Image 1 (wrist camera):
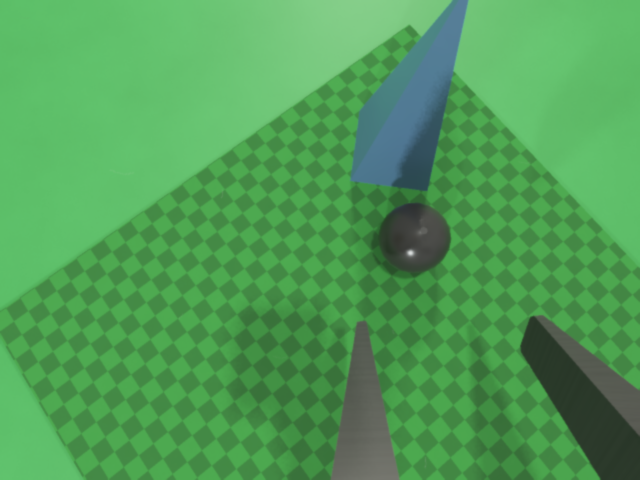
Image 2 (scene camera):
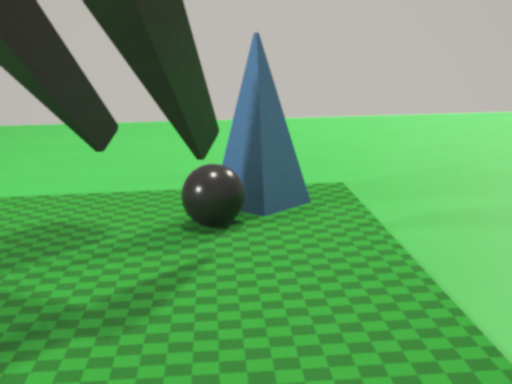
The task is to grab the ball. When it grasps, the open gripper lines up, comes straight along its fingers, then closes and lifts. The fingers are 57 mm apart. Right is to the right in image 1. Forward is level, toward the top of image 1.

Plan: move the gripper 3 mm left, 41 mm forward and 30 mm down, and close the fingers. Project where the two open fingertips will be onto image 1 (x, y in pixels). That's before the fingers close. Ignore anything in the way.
(347, 238) and (471, 234)

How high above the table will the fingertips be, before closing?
19 mm

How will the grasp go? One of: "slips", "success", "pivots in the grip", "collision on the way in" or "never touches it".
success
